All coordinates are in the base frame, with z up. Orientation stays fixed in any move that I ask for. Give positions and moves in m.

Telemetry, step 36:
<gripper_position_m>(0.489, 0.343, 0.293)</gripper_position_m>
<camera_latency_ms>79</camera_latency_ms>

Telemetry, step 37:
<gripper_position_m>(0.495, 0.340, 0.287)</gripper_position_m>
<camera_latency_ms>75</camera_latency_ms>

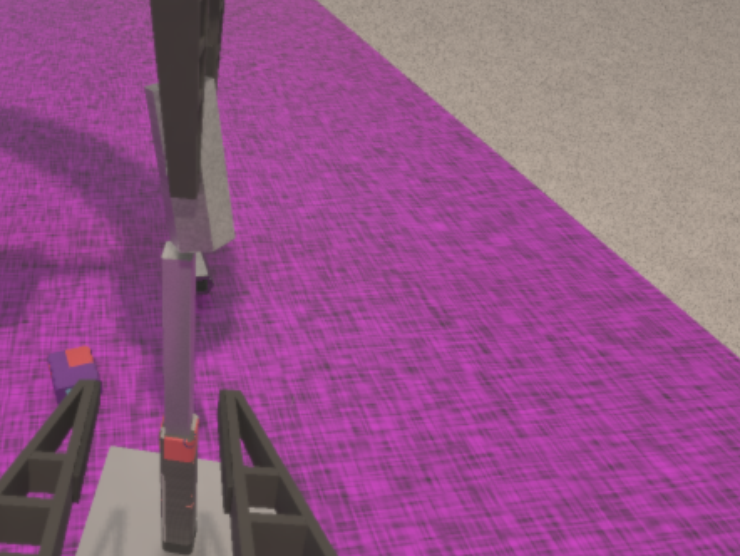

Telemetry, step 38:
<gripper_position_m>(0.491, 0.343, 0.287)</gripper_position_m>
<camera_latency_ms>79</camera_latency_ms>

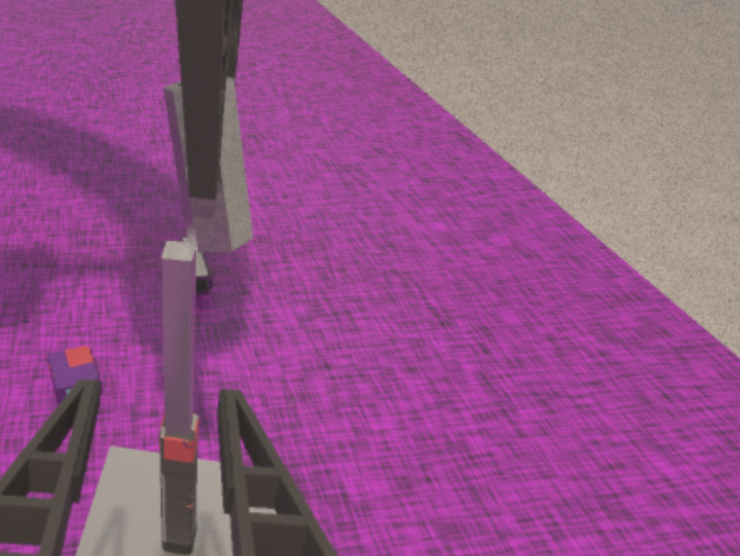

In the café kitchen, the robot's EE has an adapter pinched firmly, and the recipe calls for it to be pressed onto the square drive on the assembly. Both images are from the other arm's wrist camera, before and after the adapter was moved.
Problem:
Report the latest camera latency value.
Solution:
79 ms
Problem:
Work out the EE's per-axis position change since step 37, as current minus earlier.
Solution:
(-0.004, 0.003, 0.000)
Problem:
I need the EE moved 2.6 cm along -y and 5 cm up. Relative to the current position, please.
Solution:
(0.000, -0.026, 0.050)
